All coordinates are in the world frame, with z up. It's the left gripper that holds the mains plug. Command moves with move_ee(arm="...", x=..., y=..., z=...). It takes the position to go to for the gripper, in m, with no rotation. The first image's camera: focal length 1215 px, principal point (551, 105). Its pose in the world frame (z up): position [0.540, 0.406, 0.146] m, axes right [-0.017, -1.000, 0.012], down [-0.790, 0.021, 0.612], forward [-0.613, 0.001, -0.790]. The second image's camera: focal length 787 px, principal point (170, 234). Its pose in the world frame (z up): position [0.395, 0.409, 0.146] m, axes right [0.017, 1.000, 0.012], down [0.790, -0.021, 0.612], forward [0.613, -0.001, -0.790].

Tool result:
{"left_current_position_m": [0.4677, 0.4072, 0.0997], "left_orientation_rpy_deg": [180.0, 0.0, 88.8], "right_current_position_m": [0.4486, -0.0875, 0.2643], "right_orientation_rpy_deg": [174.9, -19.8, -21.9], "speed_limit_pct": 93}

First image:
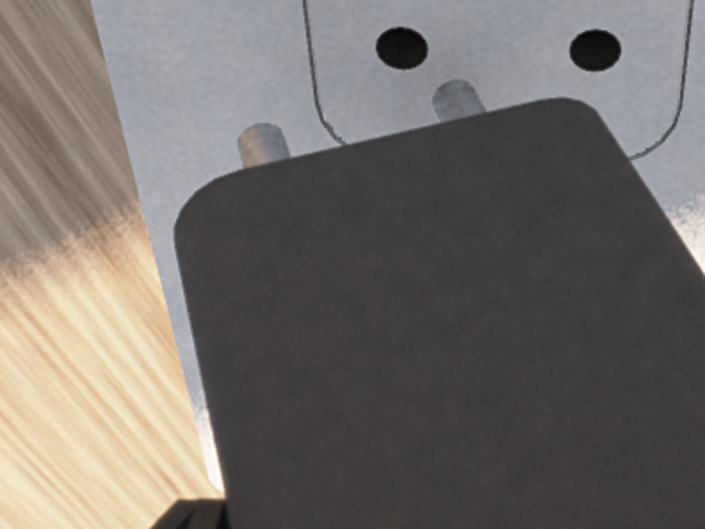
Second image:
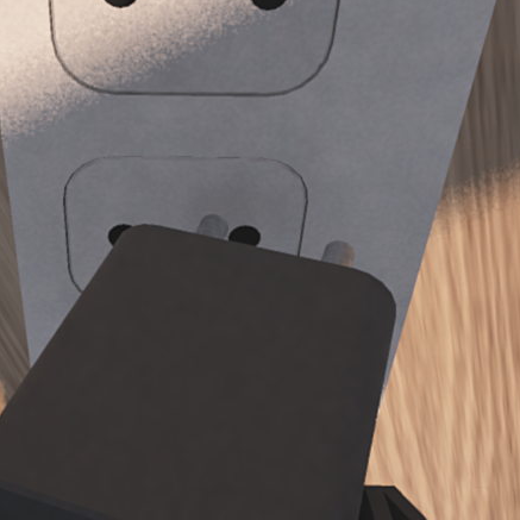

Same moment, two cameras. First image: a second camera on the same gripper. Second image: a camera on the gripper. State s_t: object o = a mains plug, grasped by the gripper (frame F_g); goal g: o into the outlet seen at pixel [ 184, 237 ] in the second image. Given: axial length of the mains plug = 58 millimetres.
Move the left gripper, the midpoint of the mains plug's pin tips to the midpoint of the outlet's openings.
move_ee(arm="left", x=0.4715, y=0.3935, z=0.0945)
